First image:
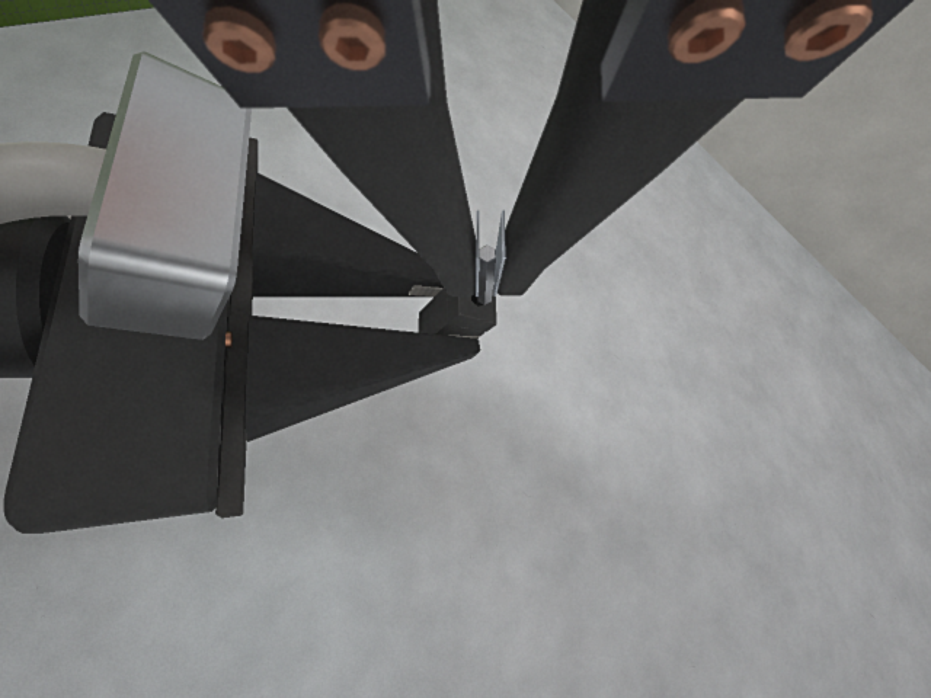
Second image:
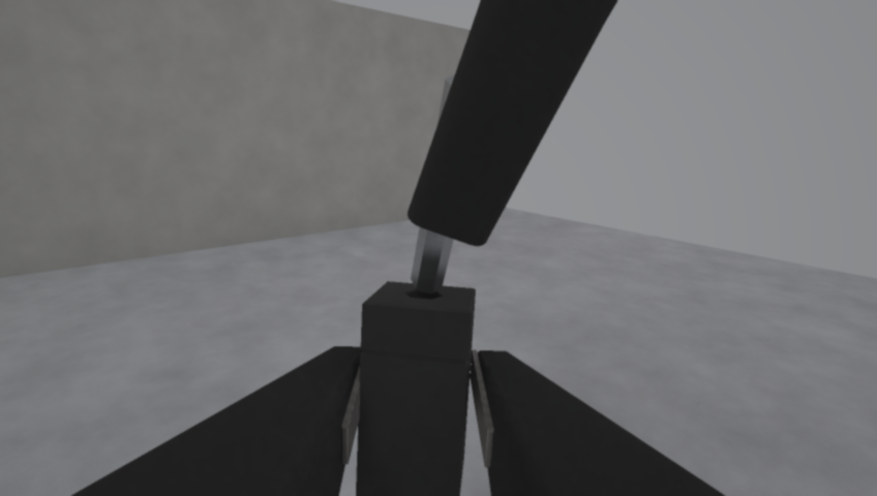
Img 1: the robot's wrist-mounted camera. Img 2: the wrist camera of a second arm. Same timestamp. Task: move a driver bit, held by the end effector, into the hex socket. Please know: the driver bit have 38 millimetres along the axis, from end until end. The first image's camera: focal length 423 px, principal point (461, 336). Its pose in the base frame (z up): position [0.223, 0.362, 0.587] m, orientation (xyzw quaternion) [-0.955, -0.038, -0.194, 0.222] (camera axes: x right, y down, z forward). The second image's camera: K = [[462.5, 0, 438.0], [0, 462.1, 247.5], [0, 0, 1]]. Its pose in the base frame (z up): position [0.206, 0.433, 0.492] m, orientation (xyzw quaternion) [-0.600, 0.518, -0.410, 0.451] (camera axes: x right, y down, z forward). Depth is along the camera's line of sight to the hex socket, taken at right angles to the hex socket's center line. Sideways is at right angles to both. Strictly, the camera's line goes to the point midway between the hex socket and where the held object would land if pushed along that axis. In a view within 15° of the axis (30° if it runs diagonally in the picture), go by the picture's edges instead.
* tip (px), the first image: (484, 297)
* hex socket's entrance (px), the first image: (478, 298)
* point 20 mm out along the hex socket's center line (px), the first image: (509, 272)
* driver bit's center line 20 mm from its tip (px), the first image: (485, 277)
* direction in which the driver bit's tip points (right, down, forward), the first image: [0.03, 0.25, 0.97]
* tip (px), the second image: (426, 283)
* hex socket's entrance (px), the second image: (424, 294)
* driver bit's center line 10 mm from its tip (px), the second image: (434, 242)
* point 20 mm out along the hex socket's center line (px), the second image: (430, 181)
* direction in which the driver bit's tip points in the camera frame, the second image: [-0.16, 0.75, 0.65]
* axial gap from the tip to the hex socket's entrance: 2 mm
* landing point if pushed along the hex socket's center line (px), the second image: (425, 291)
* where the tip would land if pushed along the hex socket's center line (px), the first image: (482, 299)
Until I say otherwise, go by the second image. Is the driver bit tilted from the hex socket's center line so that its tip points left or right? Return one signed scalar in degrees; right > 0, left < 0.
-6
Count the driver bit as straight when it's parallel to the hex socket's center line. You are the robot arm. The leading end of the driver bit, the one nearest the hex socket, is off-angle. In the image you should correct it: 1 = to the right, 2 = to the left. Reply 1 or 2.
1
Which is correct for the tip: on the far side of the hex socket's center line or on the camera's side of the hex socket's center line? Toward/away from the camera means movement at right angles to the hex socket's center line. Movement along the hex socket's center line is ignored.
far side
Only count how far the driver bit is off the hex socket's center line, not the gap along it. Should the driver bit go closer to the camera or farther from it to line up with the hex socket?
Closer
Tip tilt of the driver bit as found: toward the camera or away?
As found, the tip is tilted 33° away from the camera.
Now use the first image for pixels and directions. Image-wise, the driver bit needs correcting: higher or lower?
Higher
